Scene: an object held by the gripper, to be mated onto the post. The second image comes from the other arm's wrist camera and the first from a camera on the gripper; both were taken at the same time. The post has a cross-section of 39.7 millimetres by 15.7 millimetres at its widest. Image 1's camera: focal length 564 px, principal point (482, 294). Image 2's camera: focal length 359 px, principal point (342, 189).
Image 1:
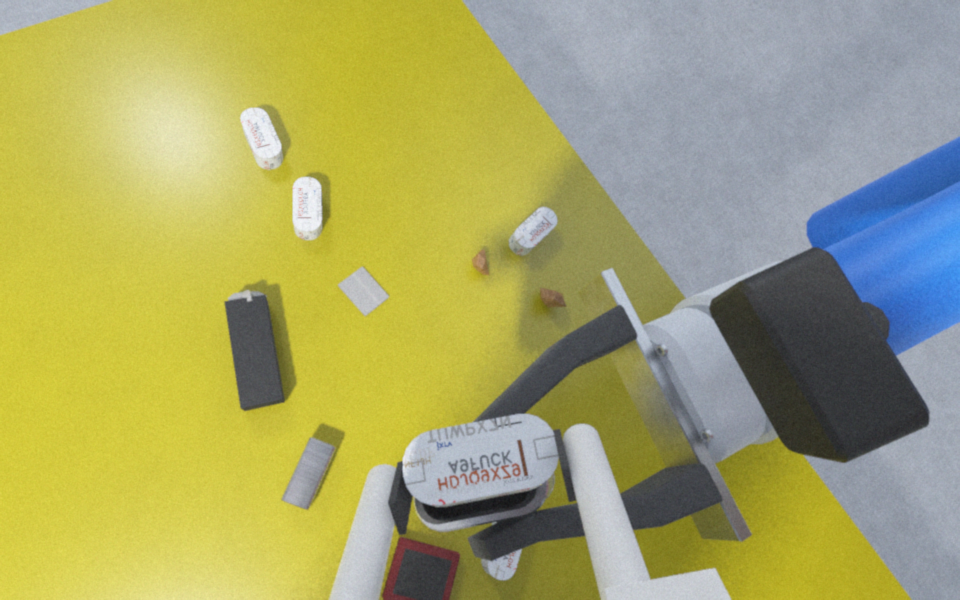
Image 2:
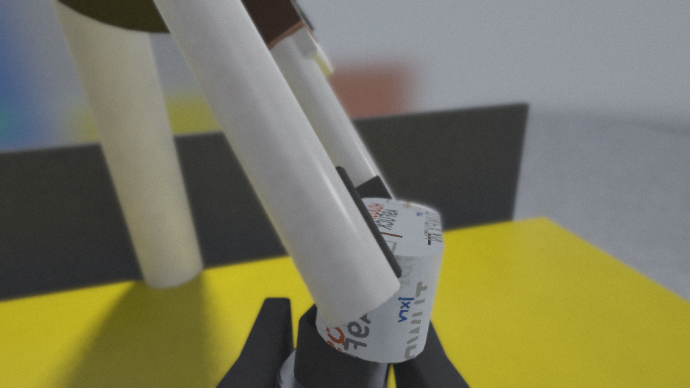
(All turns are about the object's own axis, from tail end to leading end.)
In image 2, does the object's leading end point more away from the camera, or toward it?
away
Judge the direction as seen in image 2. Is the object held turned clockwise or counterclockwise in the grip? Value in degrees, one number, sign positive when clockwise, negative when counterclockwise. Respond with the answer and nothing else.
0
